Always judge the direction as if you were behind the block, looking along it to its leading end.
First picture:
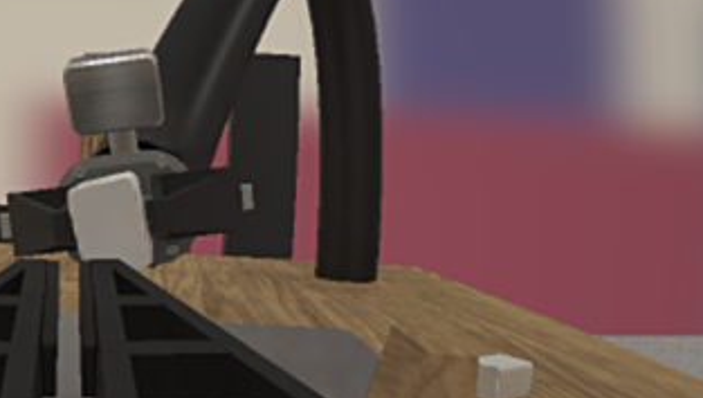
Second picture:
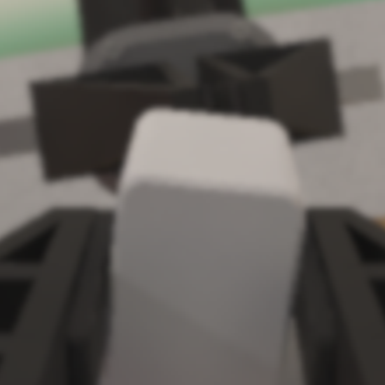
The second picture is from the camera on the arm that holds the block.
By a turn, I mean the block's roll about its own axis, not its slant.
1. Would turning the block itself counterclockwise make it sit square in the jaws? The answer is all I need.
yes
